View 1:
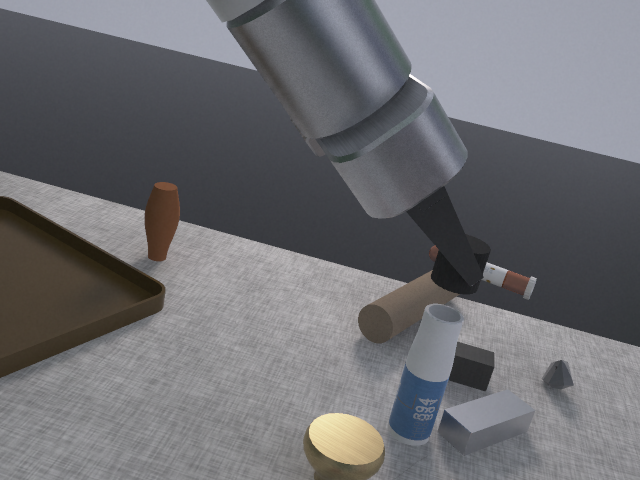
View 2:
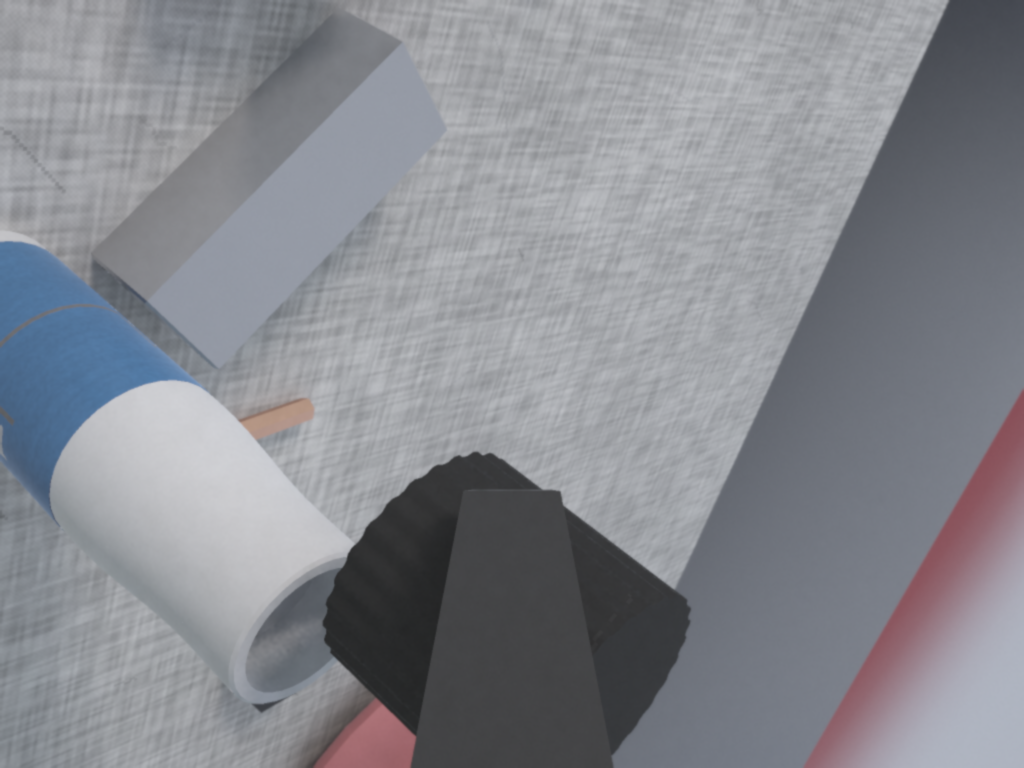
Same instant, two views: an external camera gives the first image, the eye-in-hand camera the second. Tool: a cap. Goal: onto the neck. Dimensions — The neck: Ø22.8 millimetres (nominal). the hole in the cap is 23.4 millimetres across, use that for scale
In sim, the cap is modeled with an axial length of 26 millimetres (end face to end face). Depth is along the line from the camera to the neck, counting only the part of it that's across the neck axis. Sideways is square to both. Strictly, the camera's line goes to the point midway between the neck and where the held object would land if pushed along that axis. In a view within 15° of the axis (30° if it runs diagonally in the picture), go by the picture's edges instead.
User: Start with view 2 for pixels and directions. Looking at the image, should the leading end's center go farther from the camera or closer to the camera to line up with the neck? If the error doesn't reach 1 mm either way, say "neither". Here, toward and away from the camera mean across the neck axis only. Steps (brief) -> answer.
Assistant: View 2: leading end at (423, 559), neck at (309, 630)
View 1: leading end at (453, 282), neck at (444, 313)
Let g be the gap along the axis, d the offset away from view 2's camera, and s the offset downward in view 2
s ≈ -14.8 mm
In view 2 it looks 3.5 mm out along the axis: 0.87 g + 0.5 d + 0.03 s = 3.5
In view 1 it looks 18.9 mm out along the axis: 0.9 g - 0.28 d - 0.33 s = 18.9
Solving: g = 11.7 mm, d = -12.5 mm
So: Farther

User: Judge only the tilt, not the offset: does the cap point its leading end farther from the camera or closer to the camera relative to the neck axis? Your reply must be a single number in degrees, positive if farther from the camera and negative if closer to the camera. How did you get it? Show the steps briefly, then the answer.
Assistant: If it were straight, the cap would be seen about 62° from end-on
It's seen about 63° from end-on
Its rear end leans 63 - 62 = 1° farther from the camera, so its leading end points closer to the camera
So: -1
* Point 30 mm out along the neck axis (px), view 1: (458, 266)
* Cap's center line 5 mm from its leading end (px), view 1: (456, 275)
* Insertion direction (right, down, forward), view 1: [-0.20, 0.91, 0.38]
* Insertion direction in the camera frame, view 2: [-0.70, -0.50, 0.50]
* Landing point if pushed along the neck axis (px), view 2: (356, 500)
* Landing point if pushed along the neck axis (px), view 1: (448, 299)
